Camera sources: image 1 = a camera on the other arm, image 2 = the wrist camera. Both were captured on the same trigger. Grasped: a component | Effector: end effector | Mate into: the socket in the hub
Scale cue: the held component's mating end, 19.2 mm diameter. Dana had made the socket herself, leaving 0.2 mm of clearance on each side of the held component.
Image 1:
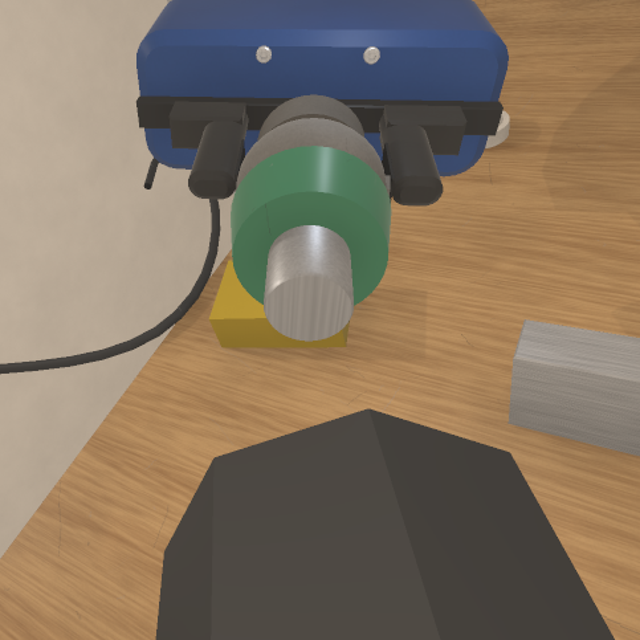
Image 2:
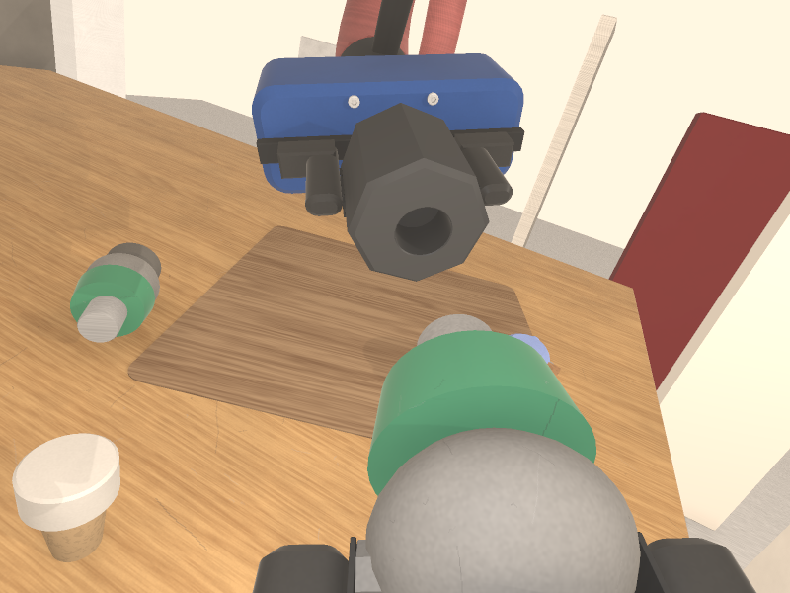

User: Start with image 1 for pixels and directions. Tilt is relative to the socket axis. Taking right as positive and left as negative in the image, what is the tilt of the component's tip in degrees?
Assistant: -9°
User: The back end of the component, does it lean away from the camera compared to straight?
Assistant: No
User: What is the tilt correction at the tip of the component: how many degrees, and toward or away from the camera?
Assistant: 8° toward the camera
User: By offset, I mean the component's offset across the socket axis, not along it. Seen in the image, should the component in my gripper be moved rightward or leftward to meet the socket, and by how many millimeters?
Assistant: Leftward, 3 mm
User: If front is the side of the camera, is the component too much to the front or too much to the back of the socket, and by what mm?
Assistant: Too much to the front, 3 mm.
